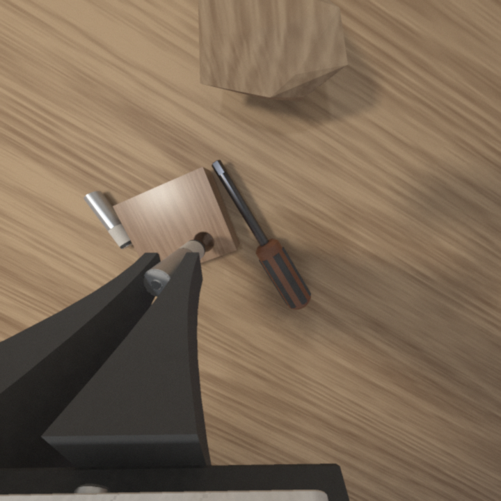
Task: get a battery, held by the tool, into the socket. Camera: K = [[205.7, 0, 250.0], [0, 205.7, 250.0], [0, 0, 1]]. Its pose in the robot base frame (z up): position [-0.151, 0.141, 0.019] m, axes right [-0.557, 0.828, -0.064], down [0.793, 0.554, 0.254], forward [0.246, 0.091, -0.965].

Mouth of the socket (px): [203, 242]
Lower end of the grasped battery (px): [195, 249]
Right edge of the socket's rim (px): [214, 242]
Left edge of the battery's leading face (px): [185, 249]
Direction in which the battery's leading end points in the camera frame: [0.09, -0.32, 0.94]
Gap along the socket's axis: 21.3 mm
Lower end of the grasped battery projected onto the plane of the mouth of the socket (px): [204, 242]
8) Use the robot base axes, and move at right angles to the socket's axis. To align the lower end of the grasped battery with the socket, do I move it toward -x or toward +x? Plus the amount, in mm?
-x, 0.3 mm
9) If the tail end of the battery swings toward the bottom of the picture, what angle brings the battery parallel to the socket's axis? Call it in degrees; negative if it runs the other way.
-4
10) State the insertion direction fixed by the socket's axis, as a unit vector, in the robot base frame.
[0.00, 0.00, -1.00]
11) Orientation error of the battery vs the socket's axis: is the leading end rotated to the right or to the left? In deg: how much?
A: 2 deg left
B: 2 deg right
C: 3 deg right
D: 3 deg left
B
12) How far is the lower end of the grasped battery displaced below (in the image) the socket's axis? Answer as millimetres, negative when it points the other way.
+0.4
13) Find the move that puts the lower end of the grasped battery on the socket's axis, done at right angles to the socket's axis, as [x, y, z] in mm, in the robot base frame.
[-0.3, -0.3, 0.0]
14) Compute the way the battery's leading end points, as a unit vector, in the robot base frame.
[-0.07, -0.01, -1.00]
